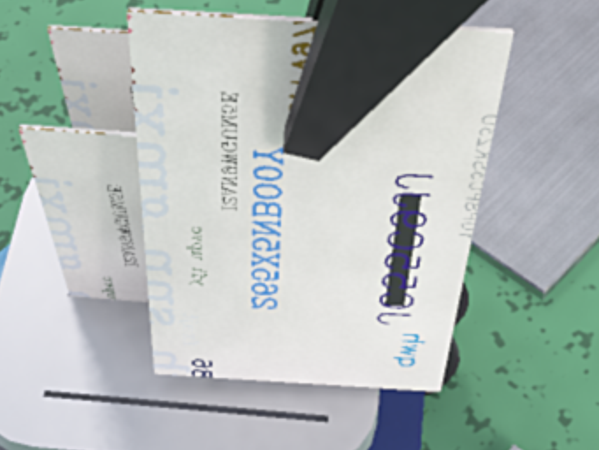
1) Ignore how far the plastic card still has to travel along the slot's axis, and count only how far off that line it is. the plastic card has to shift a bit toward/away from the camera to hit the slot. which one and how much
toward, 1.5 mm
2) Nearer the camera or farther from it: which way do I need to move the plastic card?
Nearer the camera.
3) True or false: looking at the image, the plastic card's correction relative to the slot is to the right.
False
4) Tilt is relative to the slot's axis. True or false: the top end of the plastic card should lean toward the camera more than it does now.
True
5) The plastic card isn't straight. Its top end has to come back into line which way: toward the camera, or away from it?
toward
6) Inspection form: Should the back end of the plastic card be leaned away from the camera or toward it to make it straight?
The back end should be leaned 6° toward the camera.
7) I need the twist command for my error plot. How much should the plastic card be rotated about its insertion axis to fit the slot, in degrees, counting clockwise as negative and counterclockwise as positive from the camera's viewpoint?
-3°
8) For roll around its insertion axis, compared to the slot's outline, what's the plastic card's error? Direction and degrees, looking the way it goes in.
Counterclockwise 3°
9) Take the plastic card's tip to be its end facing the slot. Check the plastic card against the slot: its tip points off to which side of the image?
Left
